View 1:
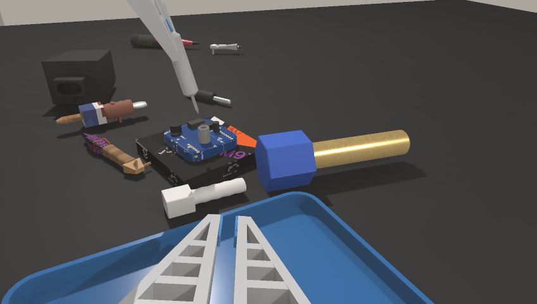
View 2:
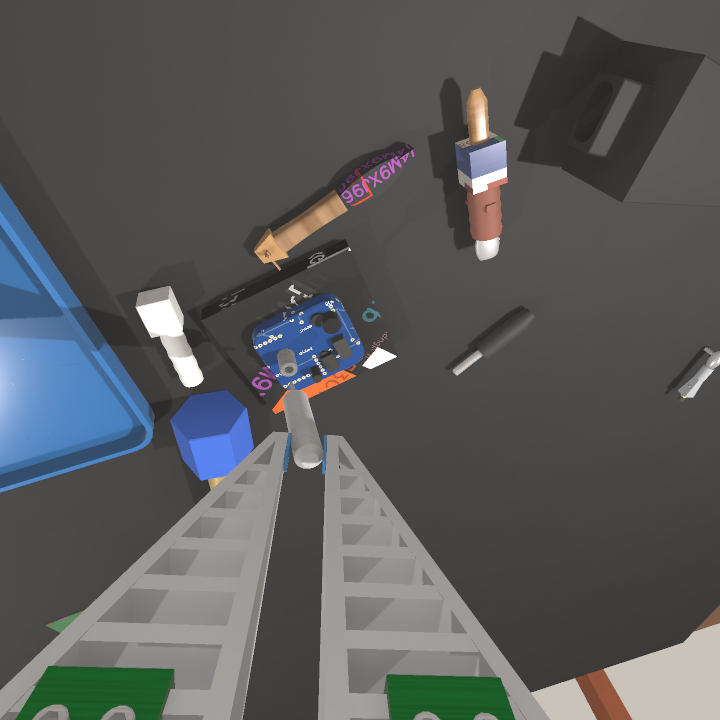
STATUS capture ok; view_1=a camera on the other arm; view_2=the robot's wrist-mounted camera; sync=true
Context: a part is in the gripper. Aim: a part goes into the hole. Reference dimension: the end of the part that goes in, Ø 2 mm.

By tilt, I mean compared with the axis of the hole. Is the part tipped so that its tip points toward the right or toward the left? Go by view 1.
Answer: Its tip points toward the right.
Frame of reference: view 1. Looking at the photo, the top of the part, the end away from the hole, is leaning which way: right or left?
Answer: left
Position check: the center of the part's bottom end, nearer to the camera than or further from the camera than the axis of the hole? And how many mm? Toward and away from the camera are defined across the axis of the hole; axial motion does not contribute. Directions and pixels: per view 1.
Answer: 1 mm nearer
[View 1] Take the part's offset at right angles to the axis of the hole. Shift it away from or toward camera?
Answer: Away
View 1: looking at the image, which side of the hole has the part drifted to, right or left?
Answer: left
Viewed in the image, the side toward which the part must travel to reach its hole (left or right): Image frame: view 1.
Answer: Right
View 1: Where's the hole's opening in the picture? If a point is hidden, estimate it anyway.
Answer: (203, 127)
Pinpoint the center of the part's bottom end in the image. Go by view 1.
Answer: (198, 113)
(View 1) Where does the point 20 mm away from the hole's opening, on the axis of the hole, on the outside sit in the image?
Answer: (201, 97)
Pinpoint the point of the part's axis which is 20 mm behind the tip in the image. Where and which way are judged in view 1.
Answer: (188, 84)
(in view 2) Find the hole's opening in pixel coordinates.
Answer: (289, 370)
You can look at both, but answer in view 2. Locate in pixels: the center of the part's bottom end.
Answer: (290, 381)
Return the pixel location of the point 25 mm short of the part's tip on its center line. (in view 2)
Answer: (298, 414)
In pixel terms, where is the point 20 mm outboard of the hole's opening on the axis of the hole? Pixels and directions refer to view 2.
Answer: (295, 403)
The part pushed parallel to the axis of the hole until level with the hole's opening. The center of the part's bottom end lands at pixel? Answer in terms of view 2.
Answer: (287, 365)
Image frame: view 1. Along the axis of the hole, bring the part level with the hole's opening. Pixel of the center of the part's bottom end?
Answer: (199, 128)
